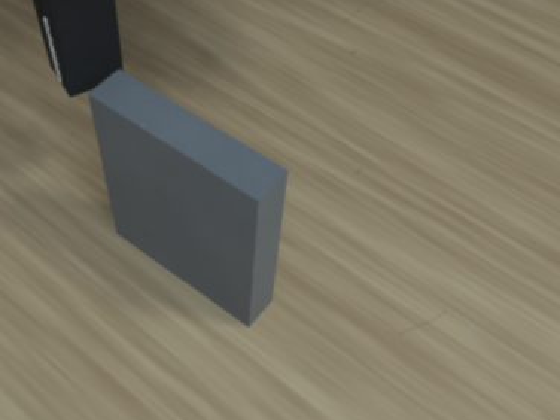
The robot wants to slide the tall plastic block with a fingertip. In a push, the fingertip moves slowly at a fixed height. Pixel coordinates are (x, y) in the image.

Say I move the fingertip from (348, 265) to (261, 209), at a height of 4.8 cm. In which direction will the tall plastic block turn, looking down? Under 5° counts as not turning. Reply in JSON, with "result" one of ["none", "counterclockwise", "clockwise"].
{"result": "none"}
